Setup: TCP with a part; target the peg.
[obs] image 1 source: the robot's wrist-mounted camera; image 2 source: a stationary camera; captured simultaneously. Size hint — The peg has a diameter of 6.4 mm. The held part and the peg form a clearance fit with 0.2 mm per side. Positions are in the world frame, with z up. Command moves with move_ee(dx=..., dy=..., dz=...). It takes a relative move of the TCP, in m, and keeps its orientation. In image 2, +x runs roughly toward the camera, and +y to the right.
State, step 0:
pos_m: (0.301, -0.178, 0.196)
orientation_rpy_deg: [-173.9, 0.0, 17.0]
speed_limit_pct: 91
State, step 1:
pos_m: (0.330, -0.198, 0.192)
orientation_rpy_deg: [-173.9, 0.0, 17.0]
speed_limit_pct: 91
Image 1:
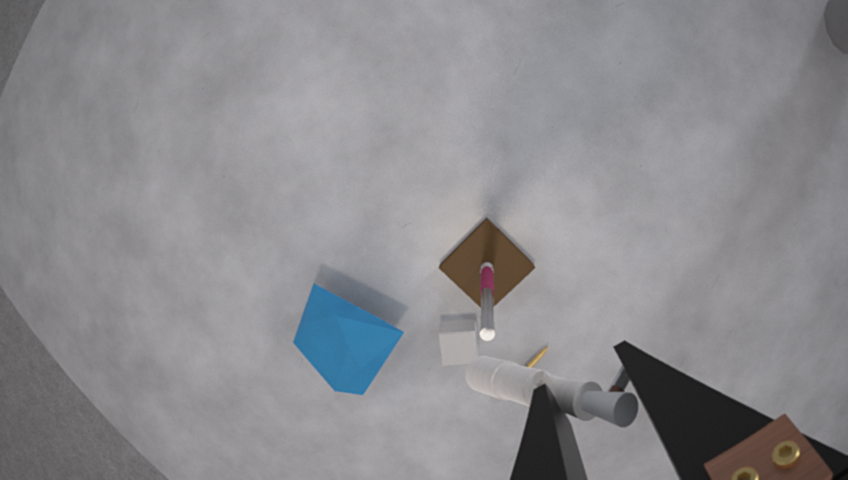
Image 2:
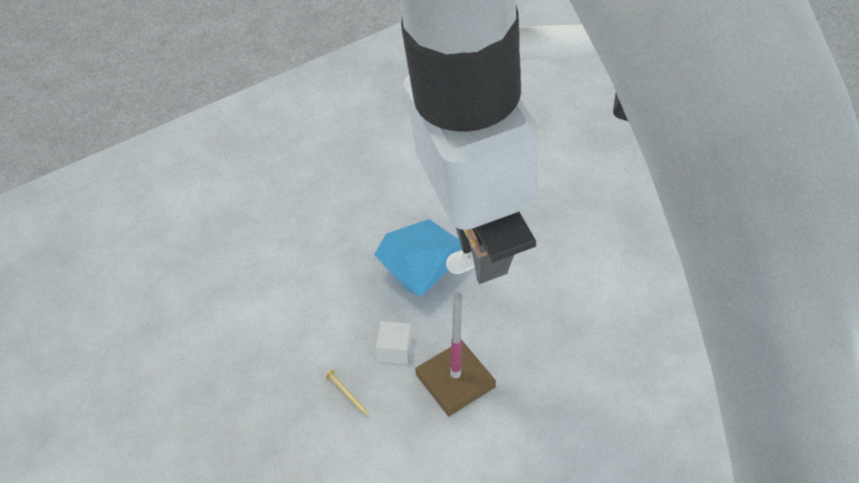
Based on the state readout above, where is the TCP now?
(0.330, -0.198, 0.192)

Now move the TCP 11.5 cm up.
move_ee(dx=0.000, dy=0.000, dz=0.115)

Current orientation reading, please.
[-173.9, 0.0, 17.0]

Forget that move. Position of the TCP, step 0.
(0.301, -0.178, 0.196)

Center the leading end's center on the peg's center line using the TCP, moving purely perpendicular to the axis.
move_ee(dx=0.003, dy=0.001, dz=0.000)
